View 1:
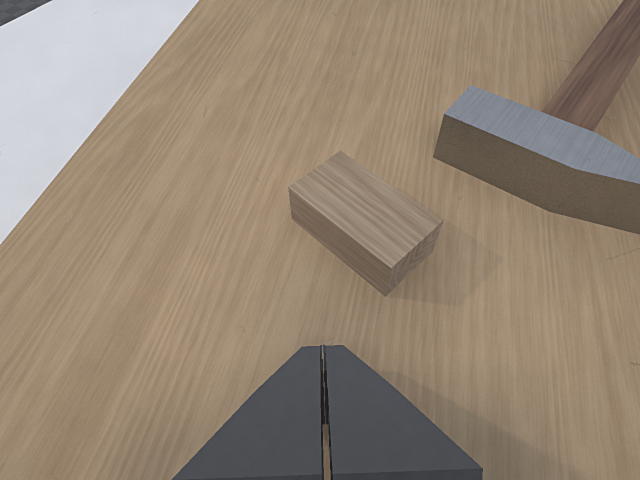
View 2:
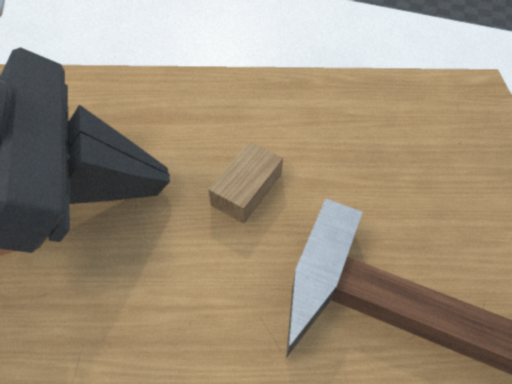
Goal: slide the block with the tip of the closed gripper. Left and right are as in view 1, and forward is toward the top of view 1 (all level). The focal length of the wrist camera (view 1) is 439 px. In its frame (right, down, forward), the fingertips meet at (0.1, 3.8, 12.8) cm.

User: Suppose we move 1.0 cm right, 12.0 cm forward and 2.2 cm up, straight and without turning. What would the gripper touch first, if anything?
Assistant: The block
